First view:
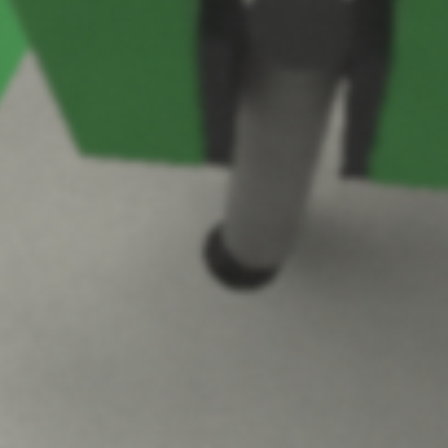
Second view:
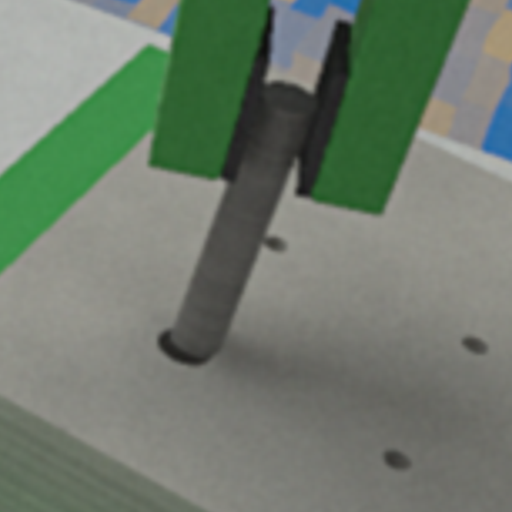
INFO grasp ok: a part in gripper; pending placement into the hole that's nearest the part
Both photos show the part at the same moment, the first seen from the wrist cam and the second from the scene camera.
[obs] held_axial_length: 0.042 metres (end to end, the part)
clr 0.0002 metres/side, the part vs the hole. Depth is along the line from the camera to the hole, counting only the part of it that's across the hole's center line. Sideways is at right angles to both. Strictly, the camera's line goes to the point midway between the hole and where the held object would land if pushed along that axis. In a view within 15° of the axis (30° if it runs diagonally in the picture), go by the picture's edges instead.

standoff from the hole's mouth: 0.0002 m
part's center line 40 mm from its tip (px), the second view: (285, 108)
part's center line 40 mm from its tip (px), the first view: (299, 33)
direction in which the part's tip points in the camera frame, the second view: [-0.16, 0.76, 0.63]
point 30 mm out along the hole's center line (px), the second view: (249, 177)
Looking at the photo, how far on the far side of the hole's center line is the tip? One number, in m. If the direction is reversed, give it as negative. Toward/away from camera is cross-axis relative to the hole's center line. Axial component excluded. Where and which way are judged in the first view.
0.0024
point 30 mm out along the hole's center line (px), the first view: (264, 125)
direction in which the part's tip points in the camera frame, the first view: [-0.18, 0.13, 0.97]
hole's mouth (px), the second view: (184, 346)
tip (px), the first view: (260, 232)
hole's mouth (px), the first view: (243, 253)
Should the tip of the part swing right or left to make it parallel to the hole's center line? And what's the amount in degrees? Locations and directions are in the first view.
0°
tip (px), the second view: (196, 338)
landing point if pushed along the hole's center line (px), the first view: (259, 232)
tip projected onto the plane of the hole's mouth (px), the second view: (196, 339)
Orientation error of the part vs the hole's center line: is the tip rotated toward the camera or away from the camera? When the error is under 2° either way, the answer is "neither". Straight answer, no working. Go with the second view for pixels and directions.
neither
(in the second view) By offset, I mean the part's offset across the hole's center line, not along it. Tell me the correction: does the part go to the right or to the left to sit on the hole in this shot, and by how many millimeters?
To the left, 1.1 millimeters
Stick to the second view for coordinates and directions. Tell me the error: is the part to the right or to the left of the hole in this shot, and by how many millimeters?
To the right, 1.1 millimeters
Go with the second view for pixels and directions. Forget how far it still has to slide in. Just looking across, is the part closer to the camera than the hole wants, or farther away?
farther away
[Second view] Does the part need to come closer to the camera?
Yes.
